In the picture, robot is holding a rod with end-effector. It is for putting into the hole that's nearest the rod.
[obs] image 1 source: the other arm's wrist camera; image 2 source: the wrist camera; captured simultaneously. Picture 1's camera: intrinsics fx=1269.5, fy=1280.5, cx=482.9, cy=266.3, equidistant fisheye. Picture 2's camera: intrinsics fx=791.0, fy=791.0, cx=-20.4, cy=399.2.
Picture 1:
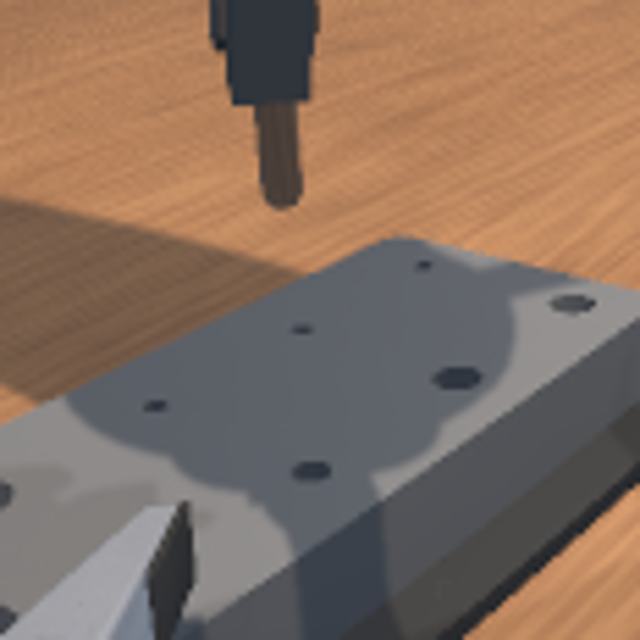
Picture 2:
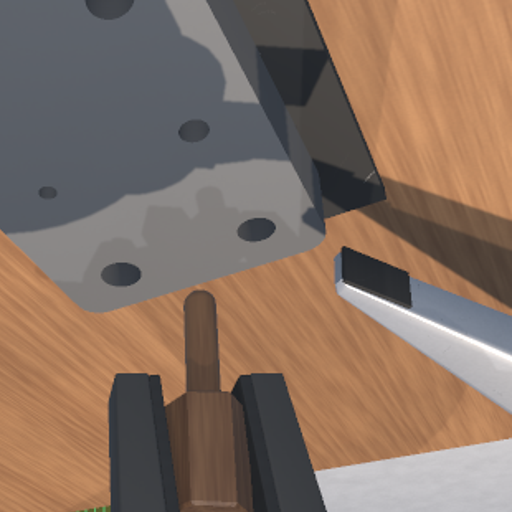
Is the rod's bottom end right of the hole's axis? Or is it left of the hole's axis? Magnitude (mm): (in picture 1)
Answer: 0 mm
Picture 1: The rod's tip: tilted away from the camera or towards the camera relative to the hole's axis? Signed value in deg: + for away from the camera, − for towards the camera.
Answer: 0
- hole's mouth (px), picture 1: x=311, y=471
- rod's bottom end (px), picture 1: x=284, y=208
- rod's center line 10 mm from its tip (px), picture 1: x=277, y=133
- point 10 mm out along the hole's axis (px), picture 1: x=304, y=408
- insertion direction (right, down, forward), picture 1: [0.03, 0.93, 0.38]
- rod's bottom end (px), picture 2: x=199, y=292
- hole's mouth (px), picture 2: x=193, y=131
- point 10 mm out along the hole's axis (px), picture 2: x=195, y=169
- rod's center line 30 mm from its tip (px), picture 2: x=205, y=449
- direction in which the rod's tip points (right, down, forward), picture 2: [0.09, -0.88, 0.46]
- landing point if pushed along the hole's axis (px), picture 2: x=193, y=131
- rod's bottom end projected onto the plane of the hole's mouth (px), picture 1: x=310, y=471
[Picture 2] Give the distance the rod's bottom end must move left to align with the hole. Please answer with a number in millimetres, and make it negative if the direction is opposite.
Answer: 0
